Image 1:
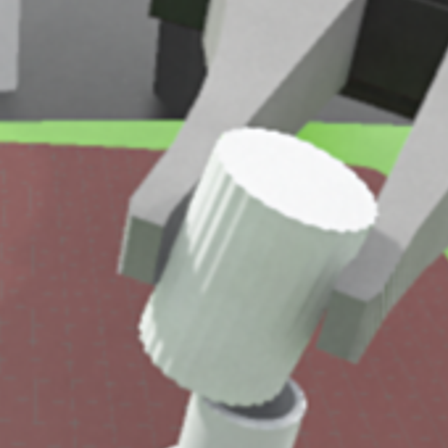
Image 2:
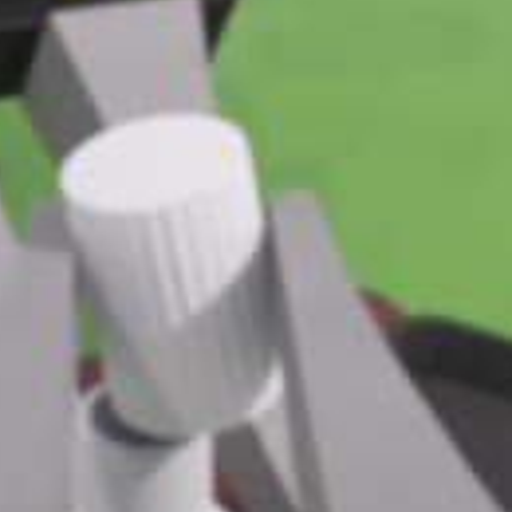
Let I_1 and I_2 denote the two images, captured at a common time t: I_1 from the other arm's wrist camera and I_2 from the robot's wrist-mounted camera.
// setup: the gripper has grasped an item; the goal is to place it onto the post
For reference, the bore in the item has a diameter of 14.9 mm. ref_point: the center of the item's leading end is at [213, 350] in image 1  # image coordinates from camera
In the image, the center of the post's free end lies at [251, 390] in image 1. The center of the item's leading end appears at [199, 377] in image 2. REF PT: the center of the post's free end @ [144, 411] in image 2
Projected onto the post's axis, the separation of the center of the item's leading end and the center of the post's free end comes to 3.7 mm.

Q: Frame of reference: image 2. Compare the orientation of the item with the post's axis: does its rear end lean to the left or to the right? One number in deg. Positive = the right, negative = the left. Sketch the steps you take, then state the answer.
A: Leading end at [199, 377]
20 mm back along its center line: [163, 210]
If it were straight, that would be at [197, 207]
The difference has a component of 34.1 px to the left
At about 9.85 px/mm, that's 34.1 / 9.85 = 3.5 mm
Its rear end leans asin(3.5 / 20) = 10° that way, so its leading end points to the right
Answer: -10
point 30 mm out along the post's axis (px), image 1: [313, 173]
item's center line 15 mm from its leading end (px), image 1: [261, 254]
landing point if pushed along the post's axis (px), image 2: [199, 407]
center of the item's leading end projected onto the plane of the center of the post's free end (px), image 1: [207, 374]
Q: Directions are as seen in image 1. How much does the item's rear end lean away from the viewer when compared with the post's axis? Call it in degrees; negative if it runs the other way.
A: -2
